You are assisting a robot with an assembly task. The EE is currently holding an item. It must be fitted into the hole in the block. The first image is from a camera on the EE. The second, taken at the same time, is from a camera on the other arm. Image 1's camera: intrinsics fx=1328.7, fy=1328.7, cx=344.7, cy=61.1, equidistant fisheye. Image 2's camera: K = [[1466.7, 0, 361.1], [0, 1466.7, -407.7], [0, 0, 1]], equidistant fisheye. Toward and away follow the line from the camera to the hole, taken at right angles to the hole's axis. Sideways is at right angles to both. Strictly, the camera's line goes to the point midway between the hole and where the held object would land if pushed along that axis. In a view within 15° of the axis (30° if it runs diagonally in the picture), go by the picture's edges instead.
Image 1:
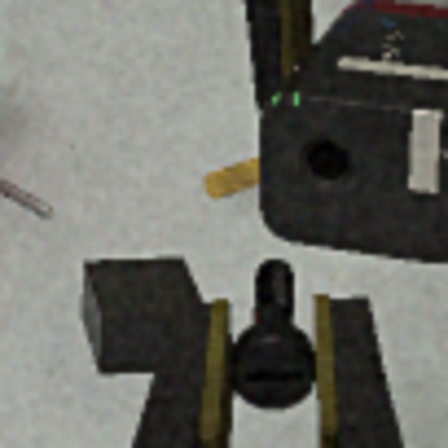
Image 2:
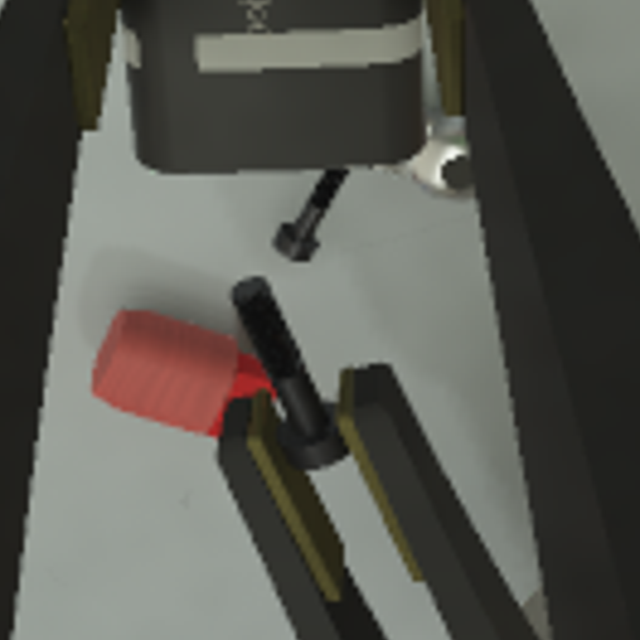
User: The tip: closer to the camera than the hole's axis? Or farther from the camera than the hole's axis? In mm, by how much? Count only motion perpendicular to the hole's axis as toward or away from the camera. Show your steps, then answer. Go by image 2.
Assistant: Image 2: tip at (247, 286), hole at (230, 129)
Image 1: tip at (274, 275), hole at (325, 164)
Let g be the gap along the axis, d the offset away from image 2's camera, and s the offset to the right in image 2
s ≈ 0.5 mm
In image 2 it looks 19.1 mm out along the axis: 0.88 g - 0.47 d = 19.1
In image 1 it looks 15.2 mm out along the axis: 0.5 g + 0.79 d - 0.36 s = 15.2
Solving: g = 24.0 mm, d = 4.3 mm
=> 4.3 mm farther
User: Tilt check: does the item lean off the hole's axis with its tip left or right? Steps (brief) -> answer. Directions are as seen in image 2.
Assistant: Tip at (247, 286)
20 mm back along its center line: (307, 415)
If it were straight, that would be at (259, 414)
The difference has a component of 47.3 px right
At about 8.2 px/mm, that's 47.3 / 8.2 = 5.8 mm
Its back end leans asin(5.8 / 20) = 17° that way, so its tip points left
=> Left
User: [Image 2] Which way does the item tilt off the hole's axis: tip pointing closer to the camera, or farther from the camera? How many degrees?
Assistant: 6° farther
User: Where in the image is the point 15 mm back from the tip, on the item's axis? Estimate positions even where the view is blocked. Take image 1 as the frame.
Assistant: (273, 330)
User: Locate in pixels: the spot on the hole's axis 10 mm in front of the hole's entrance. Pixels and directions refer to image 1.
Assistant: (305, 195)
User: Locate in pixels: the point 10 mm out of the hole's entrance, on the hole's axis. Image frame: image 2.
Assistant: (236, 206)
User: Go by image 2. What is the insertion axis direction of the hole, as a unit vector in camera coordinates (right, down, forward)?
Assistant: [-0.04, -0.99, -0.13]
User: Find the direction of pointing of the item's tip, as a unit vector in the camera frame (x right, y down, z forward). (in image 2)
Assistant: [-0.33, -0.94, -0.05]
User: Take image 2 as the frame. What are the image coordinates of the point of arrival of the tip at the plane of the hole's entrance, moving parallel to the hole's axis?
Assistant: (233, 110)
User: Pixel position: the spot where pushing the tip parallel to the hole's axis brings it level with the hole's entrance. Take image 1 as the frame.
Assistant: (326, 192)
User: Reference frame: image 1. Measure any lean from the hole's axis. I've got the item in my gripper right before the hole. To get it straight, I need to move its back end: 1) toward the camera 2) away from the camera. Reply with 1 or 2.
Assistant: 2
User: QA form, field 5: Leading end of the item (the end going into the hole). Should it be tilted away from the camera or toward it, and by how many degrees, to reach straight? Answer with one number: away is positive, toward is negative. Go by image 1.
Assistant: -13°
